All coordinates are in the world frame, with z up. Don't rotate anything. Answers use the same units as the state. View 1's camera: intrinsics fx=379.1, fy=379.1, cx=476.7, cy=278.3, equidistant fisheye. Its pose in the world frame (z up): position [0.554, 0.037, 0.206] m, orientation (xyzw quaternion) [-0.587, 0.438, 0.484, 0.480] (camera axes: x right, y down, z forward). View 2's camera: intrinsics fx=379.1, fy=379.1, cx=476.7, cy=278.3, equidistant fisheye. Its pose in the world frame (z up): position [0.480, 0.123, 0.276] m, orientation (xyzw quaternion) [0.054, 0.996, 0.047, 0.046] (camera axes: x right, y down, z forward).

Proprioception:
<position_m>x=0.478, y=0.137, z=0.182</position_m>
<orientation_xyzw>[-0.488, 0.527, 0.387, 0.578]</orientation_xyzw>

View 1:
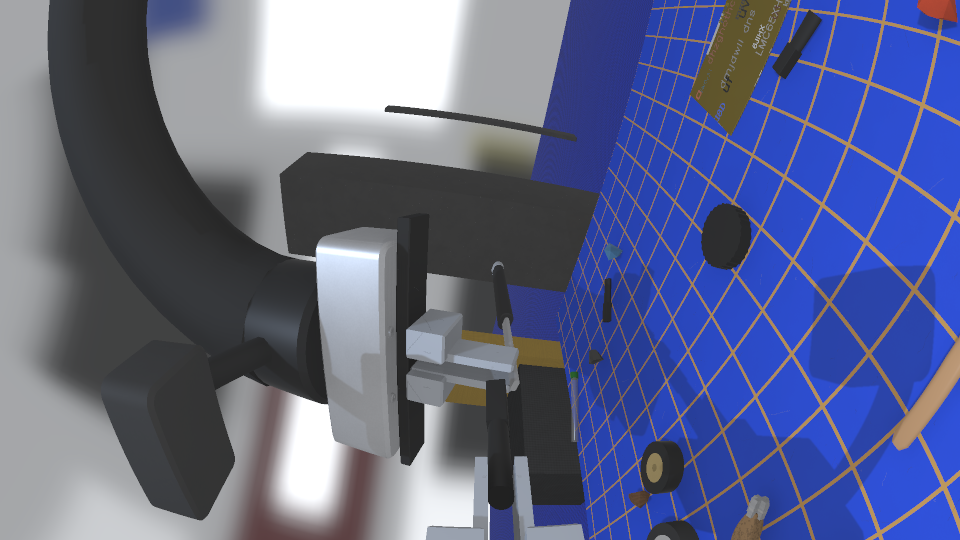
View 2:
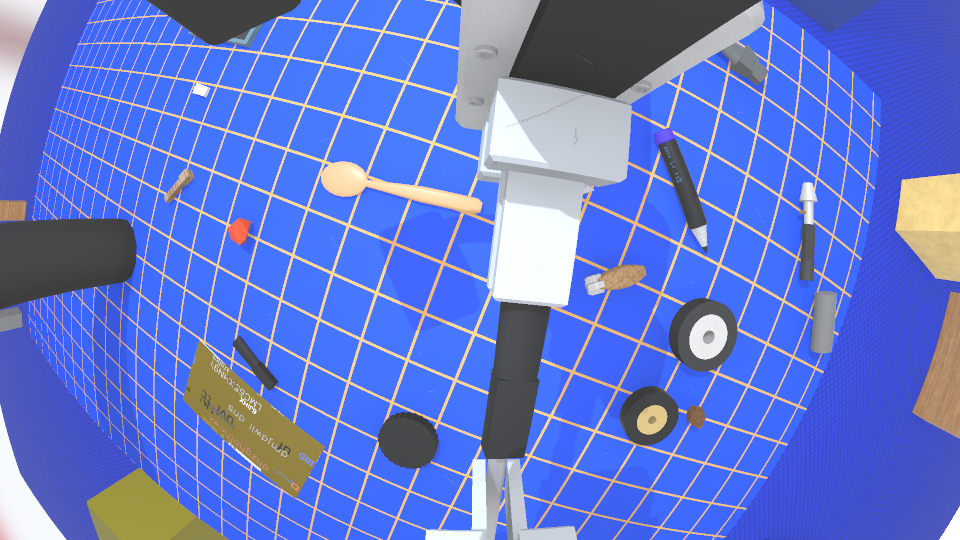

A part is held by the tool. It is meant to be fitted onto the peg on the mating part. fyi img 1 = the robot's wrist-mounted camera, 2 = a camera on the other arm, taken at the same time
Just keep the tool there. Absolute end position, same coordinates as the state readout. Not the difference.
x=0.478, y=0.137, z=0.182
